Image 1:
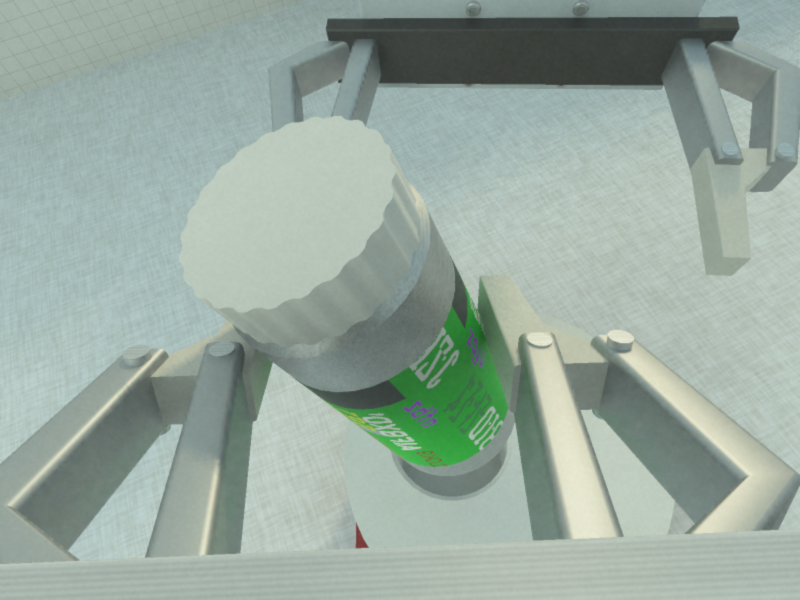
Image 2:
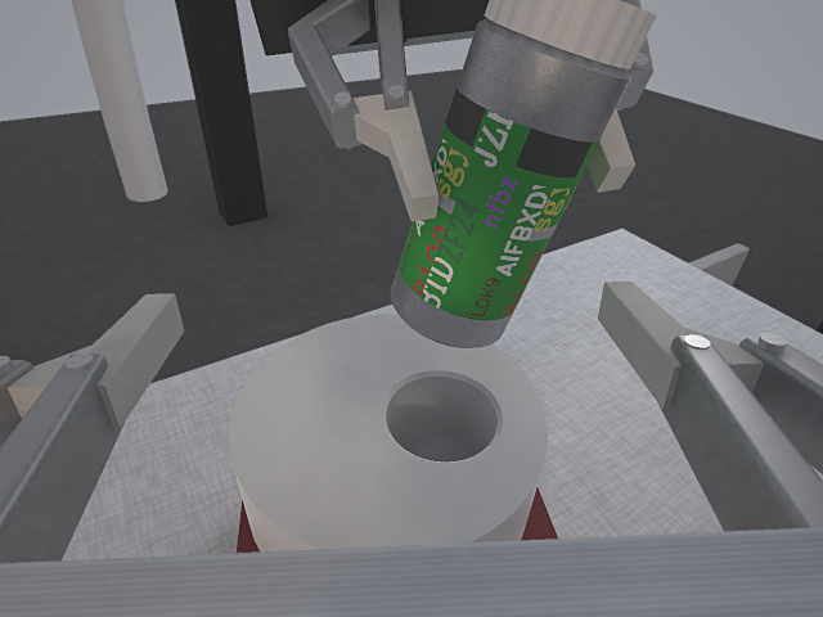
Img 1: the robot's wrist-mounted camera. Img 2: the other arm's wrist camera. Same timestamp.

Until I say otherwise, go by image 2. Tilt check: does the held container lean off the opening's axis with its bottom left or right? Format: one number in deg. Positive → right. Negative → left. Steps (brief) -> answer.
Bottom at (446, 312)
50 mm back along its center line: (501, 177)
If it were straight, that would be at (458, 172)
The difference has a component of 43.7 px right
At about 3.49 px/mm, that's 43.7 / 3.49 = 12.5 mm
Its top leans asin(12.5 / 50) = 14° that way, so its bottom points left
Answer: -14
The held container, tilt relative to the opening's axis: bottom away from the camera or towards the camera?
towards
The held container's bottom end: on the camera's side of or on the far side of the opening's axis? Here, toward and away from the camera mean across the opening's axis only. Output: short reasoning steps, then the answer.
Image 2: bottom at (446, 312), opening at (441, 412)
Image 1: bottom at (450, 409), opening at (450, 436)
Let g be the gap along the axis, d the offset away from image 2's camera, and s the offset to the right in image 2
s ≈ -1.8 mm
In image 2 it looks 33.6 mm out along the axis: 0.67 g + 0.74 d = 33.6
In image 1 it looks 8.0 mm out along the axis: 0.29 g - 0.93 d + 0.23 s = 8.0
Solving: g = 44.7 mm, d = 4.9 mm
Answer: far side
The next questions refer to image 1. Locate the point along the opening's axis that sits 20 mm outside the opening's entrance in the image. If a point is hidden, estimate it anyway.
(449, 418)
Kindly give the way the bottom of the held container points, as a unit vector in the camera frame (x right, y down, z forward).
[0.35, 0.49, 0.80]
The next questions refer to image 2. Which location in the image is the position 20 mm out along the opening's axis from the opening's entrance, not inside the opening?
(445, 374)
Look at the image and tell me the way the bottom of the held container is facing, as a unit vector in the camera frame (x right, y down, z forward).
[-0.28, 0.79, 0.55]
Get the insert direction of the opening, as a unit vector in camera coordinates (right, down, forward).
[-0.03, 0.80, 0.60]
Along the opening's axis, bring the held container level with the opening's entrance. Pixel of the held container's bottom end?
(438, 402)
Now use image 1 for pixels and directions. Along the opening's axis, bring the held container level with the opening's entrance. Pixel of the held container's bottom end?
(452, 450)
